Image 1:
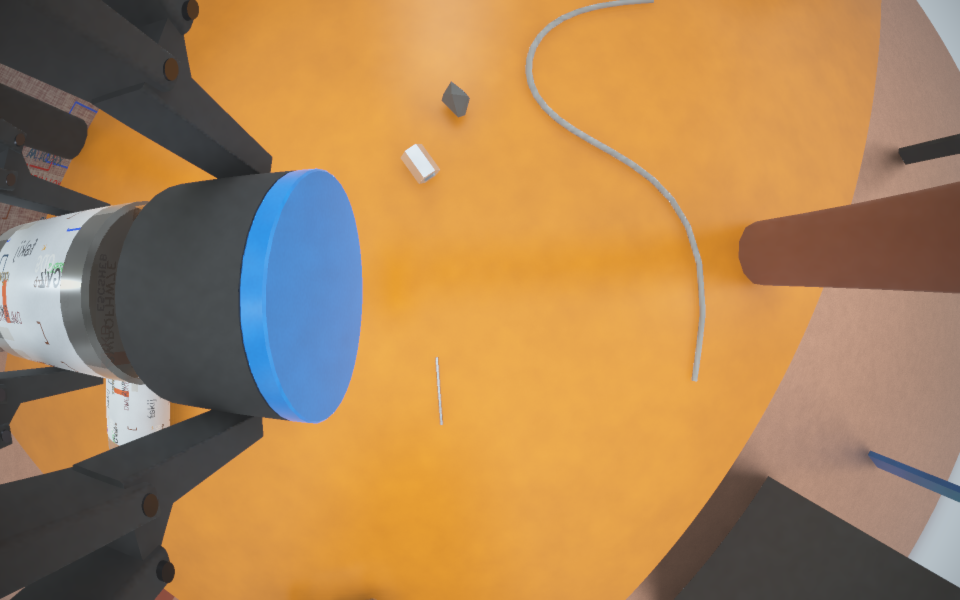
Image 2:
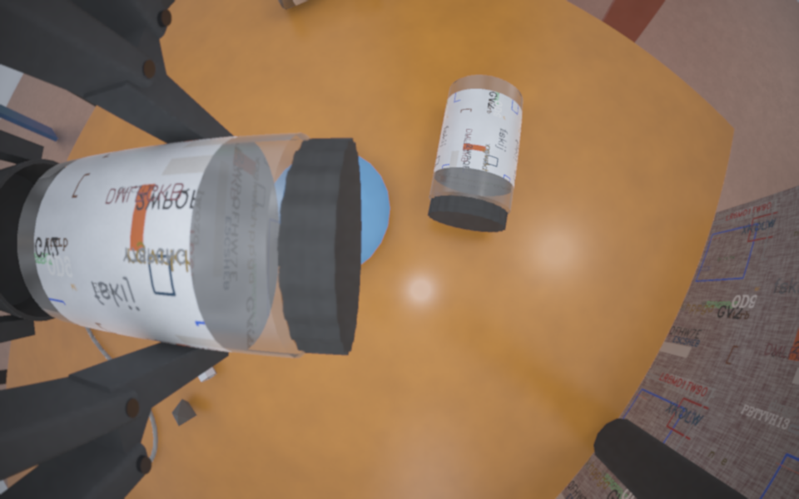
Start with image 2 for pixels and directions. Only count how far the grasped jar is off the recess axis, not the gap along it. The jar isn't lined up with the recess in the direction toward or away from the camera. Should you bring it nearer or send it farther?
Nearer
